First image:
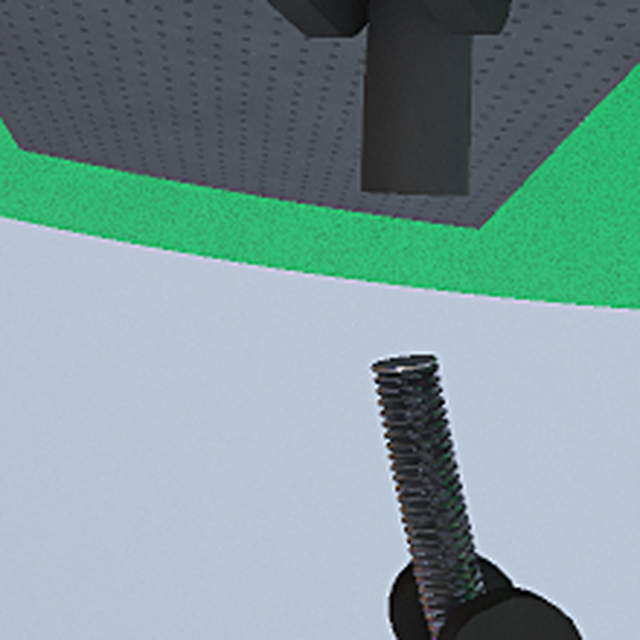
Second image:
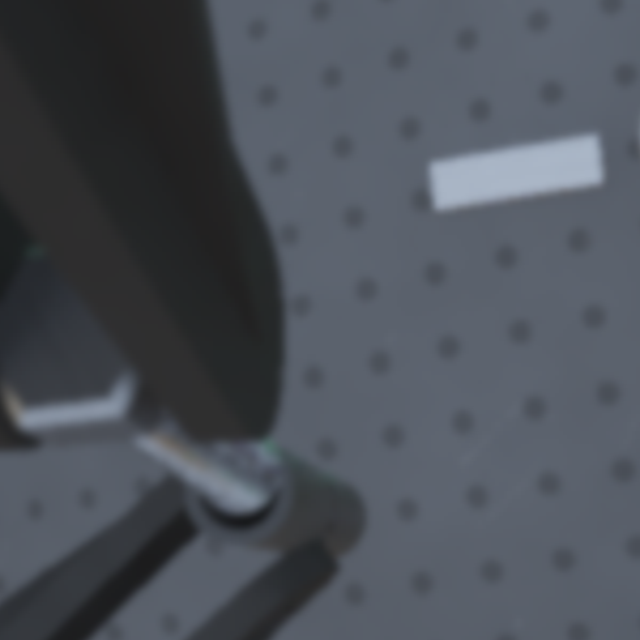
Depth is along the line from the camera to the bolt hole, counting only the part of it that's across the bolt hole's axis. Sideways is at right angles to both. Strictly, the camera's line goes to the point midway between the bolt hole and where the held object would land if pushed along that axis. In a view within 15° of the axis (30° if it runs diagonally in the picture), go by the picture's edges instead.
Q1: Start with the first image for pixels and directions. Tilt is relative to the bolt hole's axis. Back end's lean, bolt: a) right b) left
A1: a
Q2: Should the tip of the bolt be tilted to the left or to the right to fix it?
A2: The tip should be tilted to the right.
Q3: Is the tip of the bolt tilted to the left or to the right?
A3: The tip is tilted to the left.
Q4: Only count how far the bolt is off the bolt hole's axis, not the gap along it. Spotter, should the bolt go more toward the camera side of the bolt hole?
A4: Yes
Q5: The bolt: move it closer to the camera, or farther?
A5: Closer
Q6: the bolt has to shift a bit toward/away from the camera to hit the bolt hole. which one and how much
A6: toward, 5 mm
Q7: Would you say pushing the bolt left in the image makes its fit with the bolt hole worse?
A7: Yes
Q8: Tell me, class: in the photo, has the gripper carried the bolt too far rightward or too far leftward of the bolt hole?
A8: It has carried it too far leftward.
